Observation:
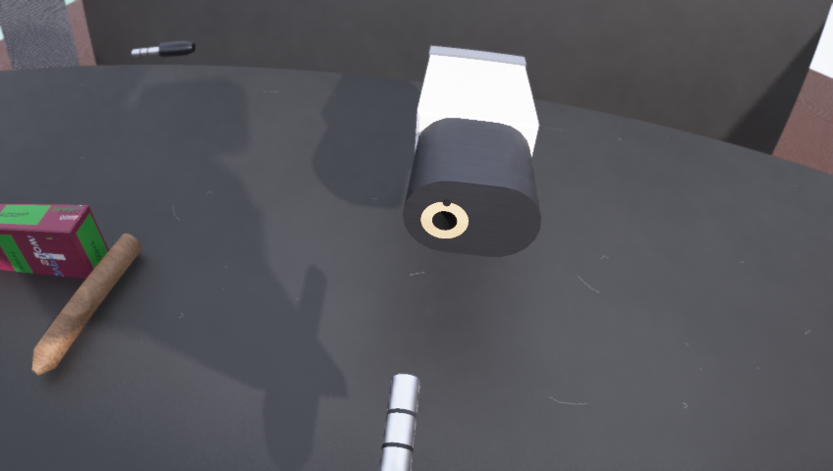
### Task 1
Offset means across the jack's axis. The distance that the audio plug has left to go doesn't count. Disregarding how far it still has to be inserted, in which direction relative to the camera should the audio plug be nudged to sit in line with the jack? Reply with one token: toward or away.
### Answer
toward

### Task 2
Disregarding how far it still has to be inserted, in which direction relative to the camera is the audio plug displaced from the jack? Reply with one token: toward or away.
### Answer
away

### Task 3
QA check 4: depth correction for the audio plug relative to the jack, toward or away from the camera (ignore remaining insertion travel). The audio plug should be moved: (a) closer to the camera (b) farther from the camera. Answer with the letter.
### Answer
a

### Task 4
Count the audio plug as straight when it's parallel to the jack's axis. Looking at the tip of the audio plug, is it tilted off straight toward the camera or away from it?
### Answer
Toward

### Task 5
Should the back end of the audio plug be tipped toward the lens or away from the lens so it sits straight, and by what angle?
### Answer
Toward the lens, 5°

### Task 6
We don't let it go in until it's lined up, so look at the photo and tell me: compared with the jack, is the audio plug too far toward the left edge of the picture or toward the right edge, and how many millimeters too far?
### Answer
Toward the left edge, 5 mm

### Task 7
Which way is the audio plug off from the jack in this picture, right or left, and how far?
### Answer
Left, 5 mm

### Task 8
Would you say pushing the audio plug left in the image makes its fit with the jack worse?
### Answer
Yes
